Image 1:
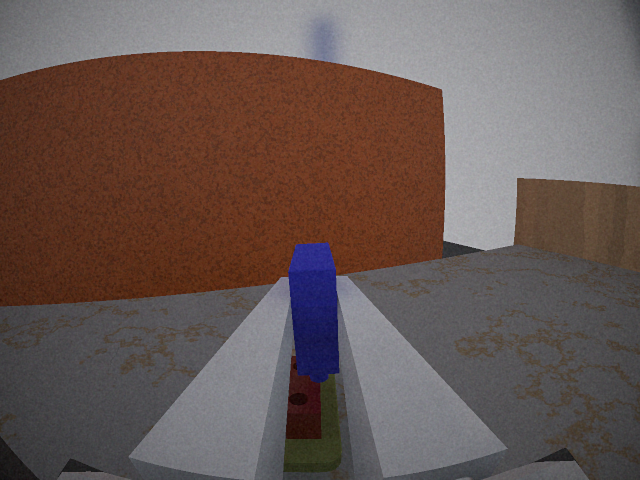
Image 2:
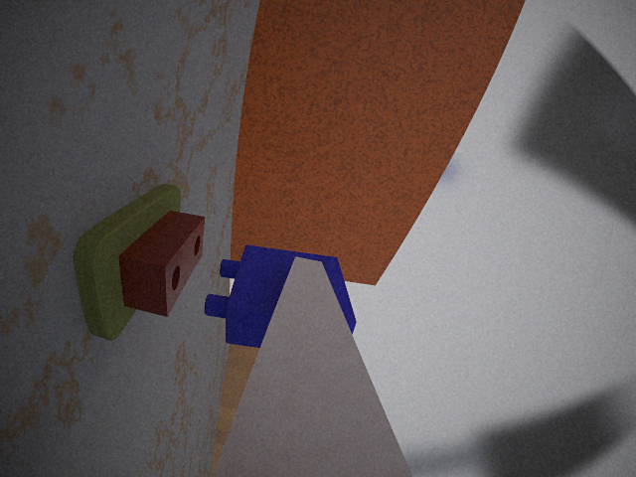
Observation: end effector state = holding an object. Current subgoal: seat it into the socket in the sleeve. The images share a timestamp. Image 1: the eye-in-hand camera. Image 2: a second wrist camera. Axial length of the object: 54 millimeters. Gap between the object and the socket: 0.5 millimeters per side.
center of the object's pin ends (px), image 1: (318, 361)
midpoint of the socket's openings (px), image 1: (299, 381)
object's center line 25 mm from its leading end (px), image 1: (315, 316)
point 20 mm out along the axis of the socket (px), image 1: (298, 348)
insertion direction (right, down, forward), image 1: [0.01, 0.98, 0.18]
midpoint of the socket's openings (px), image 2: (187, 260)
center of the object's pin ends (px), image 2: (214, 284)
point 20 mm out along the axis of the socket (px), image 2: (235, 269)
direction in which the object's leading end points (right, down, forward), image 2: [-0.98, -0.14, -0.15]
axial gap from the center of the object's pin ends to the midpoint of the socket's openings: 11.8 mm
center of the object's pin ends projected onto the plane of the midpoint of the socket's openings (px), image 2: (187, 279)
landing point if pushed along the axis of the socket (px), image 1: (318, 380)
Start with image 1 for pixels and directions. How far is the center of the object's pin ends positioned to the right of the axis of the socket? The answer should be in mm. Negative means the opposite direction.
9.6
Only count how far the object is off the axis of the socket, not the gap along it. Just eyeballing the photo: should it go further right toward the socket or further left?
It should go further left.
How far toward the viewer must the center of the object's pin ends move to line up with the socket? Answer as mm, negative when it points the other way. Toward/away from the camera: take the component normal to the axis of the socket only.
0.6
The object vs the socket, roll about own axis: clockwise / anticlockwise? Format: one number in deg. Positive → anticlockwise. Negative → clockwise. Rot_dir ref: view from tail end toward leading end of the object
1
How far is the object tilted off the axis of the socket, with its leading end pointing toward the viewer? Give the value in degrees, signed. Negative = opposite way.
0
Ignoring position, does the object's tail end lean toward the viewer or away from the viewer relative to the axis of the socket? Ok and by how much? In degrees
0 degrees
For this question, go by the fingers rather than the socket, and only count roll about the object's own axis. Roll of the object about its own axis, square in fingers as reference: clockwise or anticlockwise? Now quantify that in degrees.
0 degrees
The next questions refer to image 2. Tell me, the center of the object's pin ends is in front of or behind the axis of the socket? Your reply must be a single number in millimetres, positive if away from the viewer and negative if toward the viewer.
5.9
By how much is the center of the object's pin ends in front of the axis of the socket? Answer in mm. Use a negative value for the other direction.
-5.9
